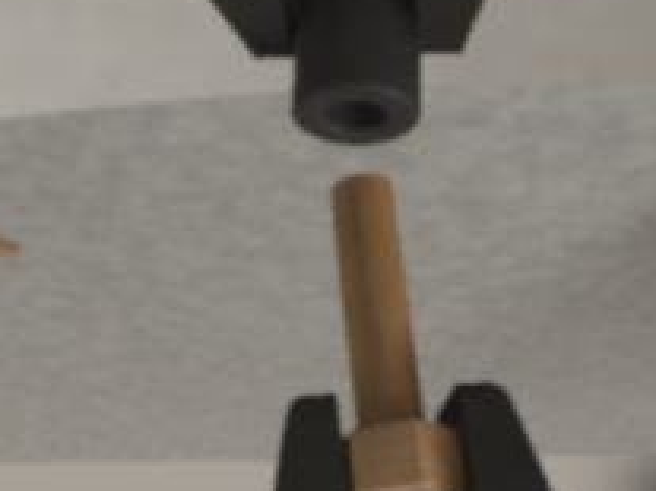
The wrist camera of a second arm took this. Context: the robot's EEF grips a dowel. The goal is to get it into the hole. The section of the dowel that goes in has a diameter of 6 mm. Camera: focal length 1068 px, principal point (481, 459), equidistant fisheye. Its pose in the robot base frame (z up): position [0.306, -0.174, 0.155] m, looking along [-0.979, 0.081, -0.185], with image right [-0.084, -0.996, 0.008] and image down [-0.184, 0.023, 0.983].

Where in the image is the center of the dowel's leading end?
(361, 189)
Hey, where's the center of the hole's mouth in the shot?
(355, 118)
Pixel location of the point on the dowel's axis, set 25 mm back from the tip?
(393, 441)
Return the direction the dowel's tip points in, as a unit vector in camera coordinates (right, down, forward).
[-0.15, -0.96, 0.23]
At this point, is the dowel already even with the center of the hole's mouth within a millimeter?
no
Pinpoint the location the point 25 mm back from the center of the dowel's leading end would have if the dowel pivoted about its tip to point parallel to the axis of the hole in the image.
(356, 448)
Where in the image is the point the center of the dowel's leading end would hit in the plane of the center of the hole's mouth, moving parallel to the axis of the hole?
(363, 103)
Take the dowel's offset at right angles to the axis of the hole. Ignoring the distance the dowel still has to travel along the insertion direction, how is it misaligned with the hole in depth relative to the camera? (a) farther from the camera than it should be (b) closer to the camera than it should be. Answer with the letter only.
b
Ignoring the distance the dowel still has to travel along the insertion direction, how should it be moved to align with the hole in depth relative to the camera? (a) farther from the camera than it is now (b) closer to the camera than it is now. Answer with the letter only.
a
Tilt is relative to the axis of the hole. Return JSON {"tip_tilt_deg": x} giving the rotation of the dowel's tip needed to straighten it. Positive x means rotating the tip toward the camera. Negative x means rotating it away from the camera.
{"tip_tilt_deg": 5}
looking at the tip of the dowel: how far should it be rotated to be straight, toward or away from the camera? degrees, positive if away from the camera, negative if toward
-5°
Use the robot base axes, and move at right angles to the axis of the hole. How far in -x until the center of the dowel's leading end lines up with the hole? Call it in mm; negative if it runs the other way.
3.0
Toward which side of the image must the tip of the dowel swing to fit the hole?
Right
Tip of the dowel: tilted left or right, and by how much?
Left by 7°
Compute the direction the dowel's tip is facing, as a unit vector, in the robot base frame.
[-0.04, 0.14, -0.99]
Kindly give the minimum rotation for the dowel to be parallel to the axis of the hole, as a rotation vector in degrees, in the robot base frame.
[-8, -3, 0]
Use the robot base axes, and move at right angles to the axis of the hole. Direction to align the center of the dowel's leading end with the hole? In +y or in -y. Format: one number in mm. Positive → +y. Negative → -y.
1.4
